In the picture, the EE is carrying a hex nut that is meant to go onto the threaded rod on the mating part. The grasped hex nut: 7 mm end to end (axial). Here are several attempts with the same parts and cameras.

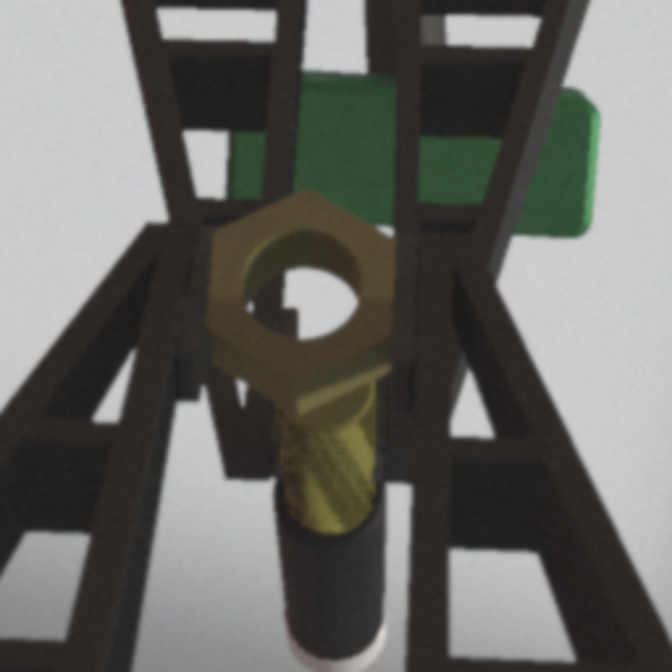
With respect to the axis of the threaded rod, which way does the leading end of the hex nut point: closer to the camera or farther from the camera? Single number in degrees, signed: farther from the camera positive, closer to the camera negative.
0.0
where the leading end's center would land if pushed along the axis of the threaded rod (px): (308, 384)

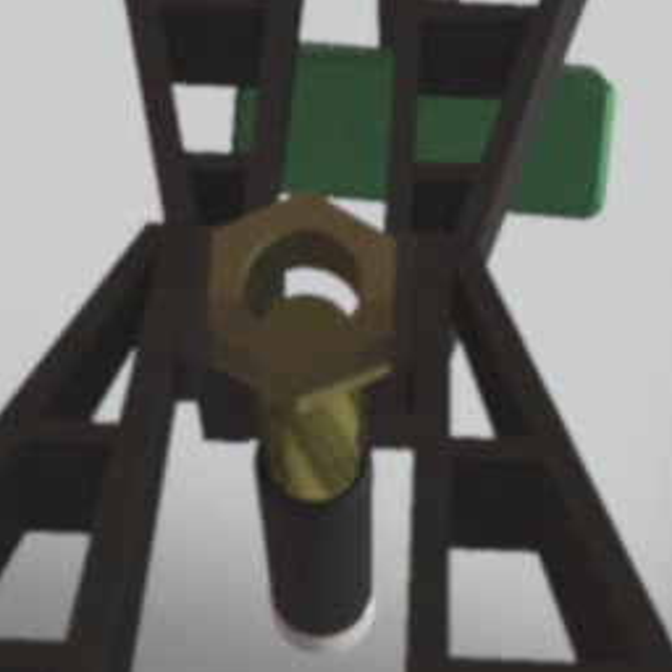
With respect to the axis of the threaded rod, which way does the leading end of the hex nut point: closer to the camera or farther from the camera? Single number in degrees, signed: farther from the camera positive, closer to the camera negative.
0.0
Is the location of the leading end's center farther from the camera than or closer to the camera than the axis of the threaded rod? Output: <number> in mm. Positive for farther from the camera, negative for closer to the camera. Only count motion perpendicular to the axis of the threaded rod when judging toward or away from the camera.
0
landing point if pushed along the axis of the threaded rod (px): (305, 340)

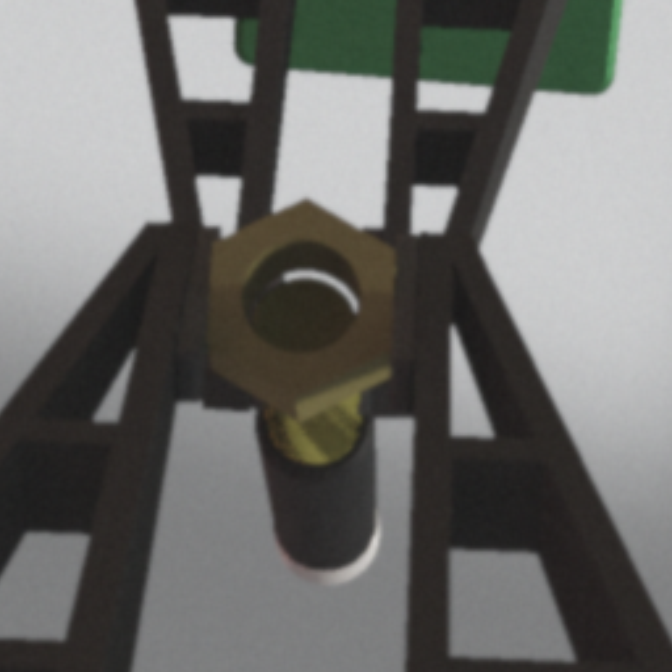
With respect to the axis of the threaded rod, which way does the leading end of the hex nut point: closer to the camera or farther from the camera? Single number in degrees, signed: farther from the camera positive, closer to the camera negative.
0.0
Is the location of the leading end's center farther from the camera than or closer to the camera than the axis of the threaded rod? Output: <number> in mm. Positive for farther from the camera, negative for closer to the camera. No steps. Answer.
0
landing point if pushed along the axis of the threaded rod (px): (304, 326)

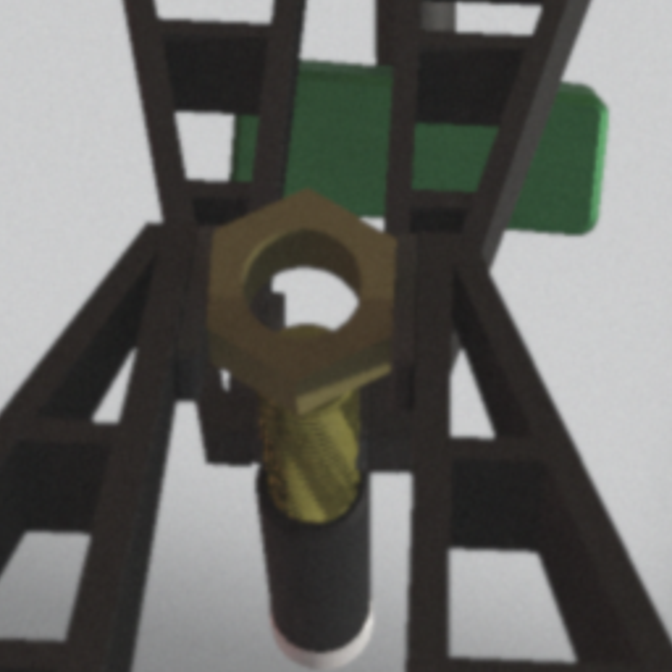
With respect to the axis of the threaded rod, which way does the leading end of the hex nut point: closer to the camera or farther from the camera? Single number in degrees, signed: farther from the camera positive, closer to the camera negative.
-0.1
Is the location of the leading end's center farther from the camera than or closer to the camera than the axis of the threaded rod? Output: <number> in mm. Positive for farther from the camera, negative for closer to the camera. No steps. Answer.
0
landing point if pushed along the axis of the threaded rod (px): (306, 367)

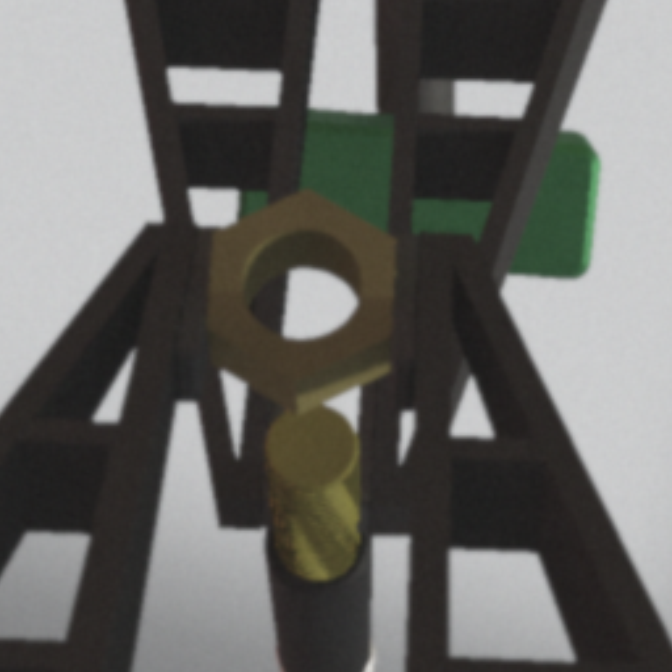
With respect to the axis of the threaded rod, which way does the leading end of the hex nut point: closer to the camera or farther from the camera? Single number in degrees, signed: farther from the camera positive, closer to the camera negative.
0.0
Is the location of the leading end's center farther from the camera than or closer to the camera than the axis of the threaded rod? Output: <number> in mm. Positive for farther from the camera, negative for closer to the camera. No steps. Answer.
0
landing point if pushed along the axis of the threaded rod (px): (311, 445)

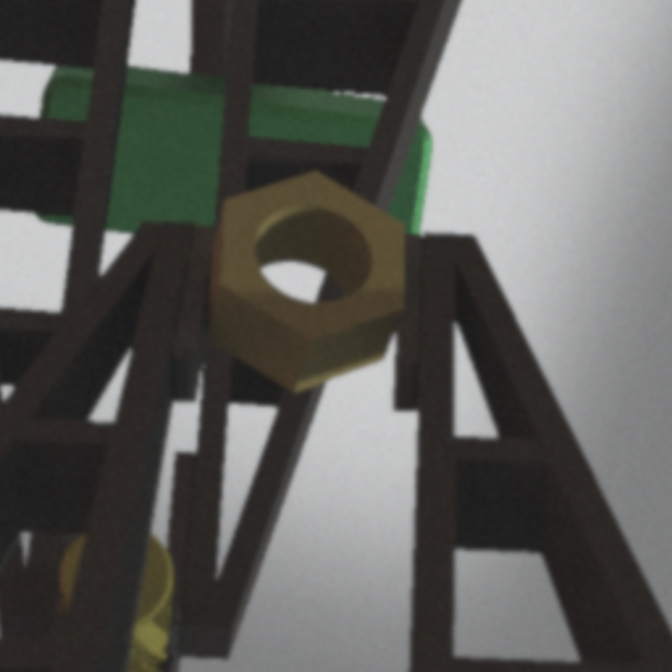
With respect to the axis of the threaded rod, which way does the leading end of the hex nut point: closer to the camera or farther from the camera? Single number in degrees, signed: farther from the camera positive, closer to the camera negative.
-15.5
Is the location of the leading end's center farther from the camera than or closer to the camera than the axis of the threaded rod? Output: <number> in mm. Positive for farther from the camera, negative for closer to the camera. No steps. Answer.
20
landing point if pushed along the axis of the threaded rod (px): (294, 319)

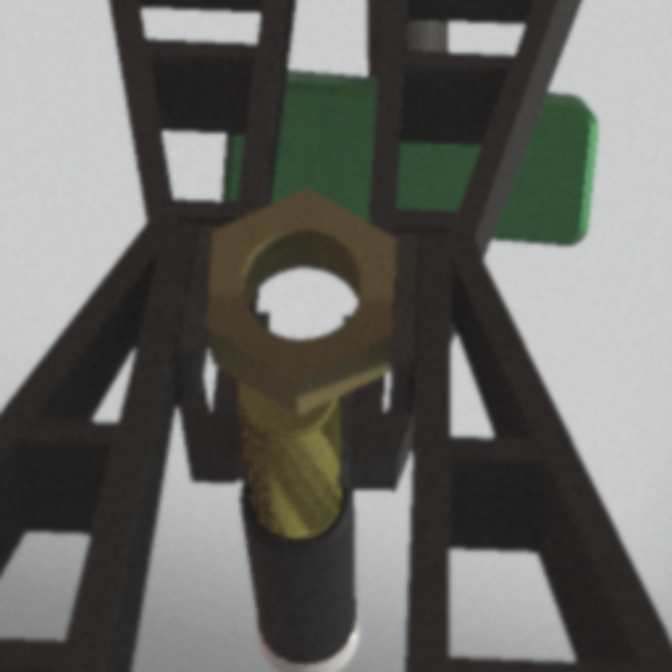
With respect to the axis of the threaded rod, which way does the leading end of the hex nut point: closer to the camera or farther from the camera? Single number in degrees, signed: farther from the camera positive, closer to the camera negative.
0.0
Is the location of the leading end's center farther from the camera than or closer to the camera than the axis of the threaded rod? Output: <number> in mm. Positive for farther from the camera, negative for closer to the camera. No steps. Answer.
0
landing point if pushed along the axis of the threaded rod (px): (308, 384)

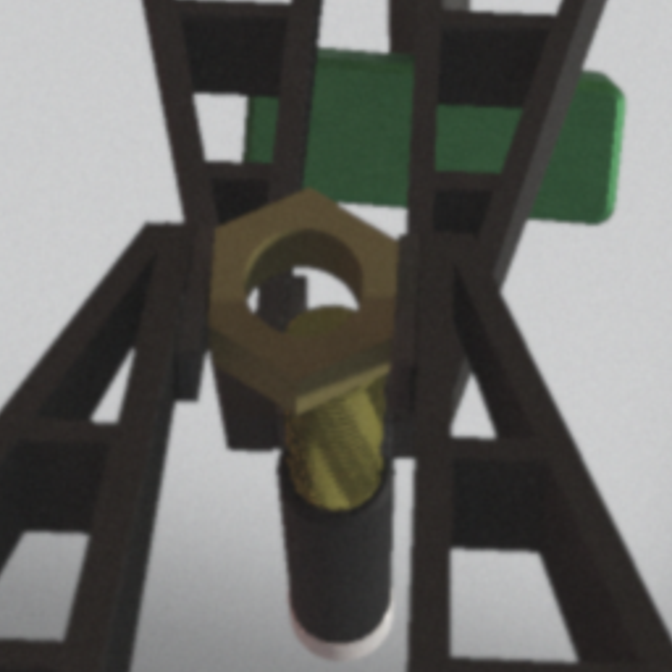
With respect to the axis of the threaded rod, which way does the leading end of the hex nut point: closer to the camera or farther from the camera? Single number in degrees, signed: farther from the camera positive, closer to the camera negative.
-0.2
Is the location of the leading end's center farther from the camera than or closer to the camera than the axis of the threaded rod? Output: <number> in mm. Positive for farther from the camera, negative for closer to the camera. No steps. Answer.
0
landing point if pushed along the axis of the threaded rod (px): (303, 345)
